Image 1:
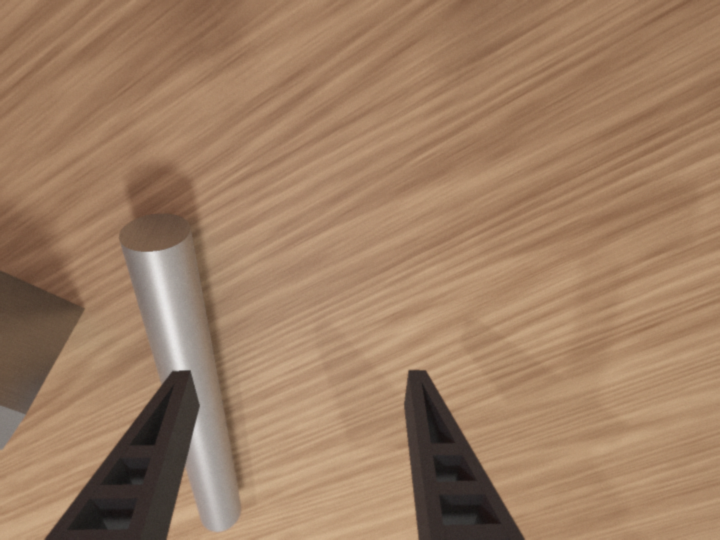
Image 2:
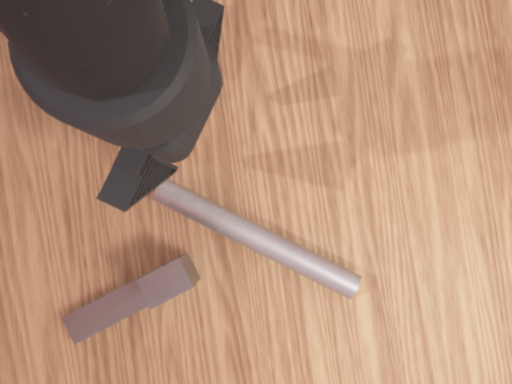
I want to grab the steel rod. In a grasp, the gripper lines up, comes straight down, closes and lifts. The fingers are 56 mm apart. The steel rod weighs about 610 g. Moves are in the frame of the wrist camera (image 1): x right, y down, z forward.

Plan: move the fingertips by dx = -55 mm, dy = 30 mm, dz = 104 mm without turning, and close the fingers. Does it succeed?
Yes

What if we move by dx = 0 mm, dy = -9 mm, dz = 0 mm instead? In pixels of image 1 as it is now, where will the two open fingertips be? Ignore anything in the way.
(195, 352) and (405, 352)

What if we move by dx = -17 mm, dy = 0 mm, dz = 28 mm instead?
(170, 368) and (346, 368)

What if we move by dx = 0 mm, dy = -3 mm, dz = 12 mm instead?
(208, 370) and (402, 370)

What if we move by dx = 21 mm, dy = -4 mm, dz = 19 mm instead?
(283, 361) and (467, 361)

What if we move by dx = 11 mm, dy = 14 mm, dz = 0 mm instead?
(236, 442) and (446, 441)
